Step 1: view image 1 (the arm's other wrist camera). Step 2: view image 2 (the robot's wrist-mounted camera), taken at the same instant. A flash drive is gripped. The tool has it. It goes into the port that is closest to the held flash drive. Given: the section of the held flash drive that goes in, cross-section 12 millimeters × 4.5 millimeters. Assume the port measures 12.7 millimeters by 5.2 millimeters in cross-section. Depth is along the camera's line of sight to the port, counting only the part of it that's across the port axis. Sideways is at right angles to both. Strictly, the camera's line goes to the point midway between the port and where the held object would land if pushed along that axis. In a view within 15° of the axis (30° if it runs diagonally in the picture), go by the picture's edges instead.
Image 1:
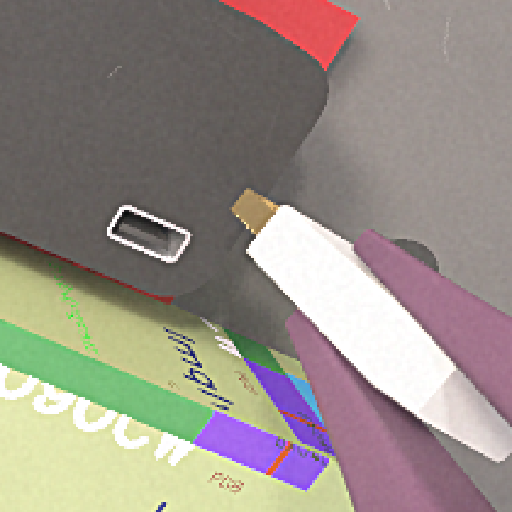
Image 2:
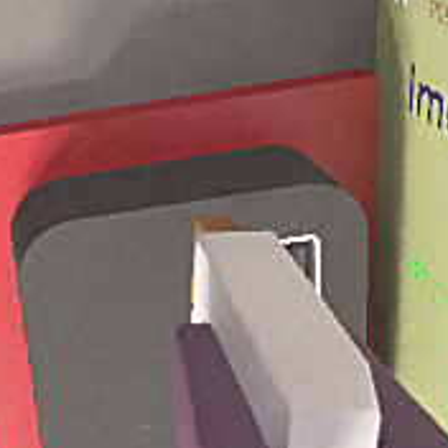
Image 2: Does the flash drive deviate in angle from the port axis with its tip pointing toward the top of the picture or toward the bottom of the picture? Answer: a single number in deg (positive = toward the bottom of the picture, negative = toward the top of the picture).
+1
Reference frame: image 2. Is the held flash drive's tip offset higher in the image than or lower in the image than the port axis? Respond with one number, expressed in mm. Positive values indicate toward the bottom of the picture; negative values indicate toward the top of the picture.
-7.8
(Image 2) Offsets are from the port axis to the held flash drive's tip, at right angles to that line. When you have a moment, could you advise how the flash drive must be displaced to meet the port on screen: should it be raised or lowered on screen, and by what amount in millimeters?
Lowered, 7.8 mm
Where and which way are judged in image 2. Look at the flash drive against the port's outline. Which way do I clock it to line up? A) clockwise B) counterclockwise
B
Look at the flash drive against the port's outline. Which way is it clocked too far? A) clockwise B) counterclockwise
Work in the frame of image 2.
A
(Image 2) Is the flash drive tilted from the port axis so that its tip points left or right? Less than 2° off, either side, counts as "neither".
Right
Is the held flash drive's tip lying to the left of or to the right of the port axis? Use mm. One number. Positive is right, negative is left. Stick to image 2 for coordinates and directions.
-15.3
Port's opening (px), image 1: [148, 234]
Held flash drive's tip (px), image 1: [266, 215]
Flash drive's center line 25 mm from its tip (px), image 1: [354, 297]
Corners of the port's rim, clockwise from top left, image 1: [124, 207], [188, 235], [172, 260], [108, 233]
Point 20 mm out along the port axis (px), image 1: [191, 299]
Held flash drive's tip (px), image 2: [210, 258]
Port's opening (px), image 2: [296, 282]
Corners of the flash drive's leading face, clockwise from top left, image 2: [195, 215], [231, 213], [225, 299], [191, 300]
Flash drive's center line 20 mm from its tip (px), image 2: [246, 325]
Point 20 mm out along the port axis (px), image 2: [348, 348]
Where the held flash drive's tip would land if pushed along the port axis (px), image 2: [194, 232]
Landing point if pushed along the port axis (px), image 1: [242, 189]
